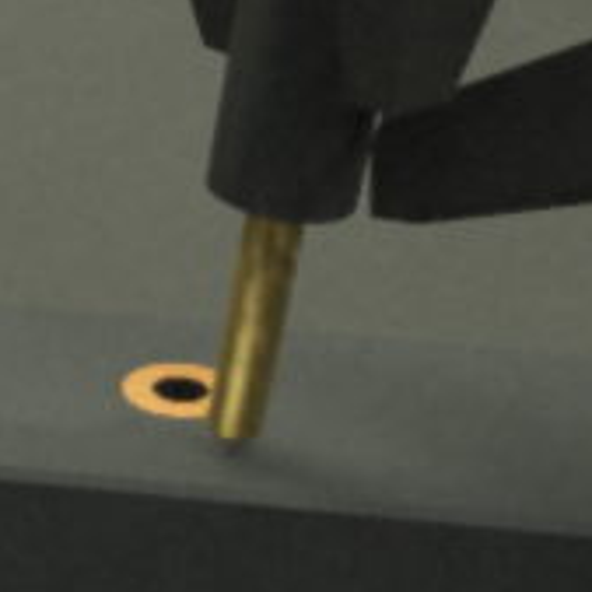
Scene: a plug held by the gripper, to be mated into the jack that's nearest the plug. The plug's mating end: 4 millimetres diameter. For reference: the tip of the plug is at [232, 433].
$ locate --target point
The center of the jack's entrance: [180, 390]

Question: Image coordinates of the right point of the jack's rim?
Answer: [210, 392]
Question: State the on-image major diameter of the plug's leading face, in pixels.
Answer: 40 px
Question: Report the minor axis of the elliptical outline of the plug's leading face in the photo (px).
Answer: 19 px
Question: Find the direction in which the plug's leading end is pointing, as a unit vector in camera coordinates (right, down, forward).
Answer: [-0.13, 0.84, 0.53]
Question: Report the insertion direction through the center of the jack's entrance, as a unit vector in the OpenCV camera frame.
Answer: [-0.03, 0.86, 0.52]
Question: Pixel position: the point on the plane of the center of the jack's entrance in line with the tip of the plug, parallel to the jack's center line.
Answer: [230, 450]
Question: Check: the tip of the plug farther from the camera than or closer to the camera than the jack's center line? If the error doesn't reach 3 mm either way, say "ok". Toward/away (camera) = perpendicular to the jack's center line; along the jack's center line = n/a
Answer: closer
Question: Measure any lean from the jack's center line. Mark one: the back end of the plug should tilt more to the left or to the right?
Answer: left
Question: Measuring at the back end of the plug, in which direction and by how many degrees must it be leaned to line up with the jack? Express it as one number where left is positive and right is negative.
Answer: +6°
